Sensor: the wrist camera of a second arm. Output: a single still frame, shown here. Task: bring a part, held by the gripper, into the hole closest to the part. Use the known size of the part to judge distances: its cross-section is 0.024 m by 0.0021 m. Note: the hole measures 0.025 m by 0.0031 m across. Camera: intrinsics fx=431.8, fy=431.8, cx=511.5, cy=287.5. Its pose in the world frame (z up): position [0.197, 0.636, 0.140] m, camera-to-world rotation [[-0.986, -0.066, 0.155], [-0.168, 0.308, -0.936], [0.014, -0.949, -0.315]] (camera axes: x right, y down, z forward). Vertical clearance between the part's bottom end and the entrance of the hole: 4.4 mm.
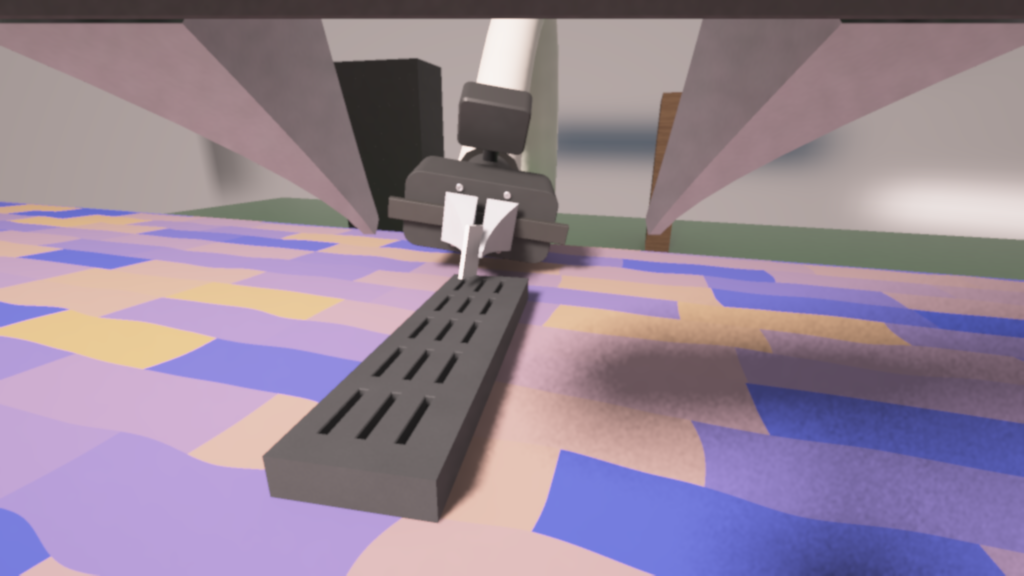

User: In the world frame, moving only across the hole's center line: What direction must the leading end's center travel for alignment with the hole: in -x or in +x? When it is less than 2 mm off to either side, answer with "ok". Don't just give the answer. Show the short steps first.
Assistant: Move right ≈ -4.1 mm, along [-0.96, -0.28, 0.00]
Move away from the camera ≈ 0.0 mm, along [0.28, -0.96, 0.00]
x: -4.1 × -0.96 + 0.0 × 0.28 = 3.9 mm
Final answer: +x
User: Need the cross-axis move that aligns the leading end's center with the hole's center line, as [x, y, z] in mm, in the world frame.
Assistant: [4.0, 1.1, 0.0]
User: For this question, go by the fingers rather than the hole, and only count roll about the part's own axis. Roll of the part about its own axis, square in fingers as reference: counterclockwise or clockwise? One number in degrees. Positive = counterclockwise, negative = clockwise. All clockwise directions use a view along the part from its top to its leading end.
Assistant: -20
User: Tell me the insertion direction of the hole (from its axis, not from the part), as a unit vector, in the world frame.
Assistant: [0.00, 0.00, -1.00]
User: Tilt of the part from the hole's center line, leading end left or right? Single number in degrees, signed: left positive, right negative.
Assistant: 9
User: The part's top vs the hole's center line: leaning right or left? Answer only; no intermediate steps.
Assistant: Right
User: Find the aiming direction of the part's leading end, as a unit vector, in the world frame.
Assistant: [0.12, 0.16, -0.98]
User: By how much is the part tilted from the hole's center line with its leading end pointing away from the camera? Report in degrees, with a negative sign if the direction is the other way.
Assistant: -7
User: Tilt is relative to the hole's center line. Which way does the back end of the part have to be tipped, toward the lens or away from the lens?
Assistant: Toward the lens
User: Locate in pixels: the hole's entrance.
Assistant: (461, 283)
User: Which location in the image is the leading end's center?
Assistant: (467, 276)
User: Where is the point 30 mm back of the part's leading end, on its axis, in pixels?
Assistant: (474, 228)
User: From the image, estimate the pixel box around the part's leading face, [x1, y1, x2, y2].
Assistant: [458, 274, 476, 279]
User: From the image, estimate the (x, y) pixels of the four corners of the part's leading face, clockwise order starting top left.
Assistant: (458, 278), (473, 274), (476, 275), (461, 279)
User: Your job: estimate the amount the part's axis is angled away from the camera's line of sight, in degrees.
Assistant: 80 degrees
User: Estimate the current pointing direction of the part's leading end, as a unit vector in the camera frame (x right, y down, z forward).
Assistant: [-0.16, 0.97, 0.18]
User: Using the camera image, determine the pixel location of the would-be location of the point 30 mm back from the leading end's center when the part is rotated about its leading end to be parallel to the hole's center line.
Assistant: (467, 228)
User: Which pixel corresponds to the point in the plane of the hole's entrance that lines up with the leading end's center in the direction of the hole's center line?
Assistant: (468, 283)
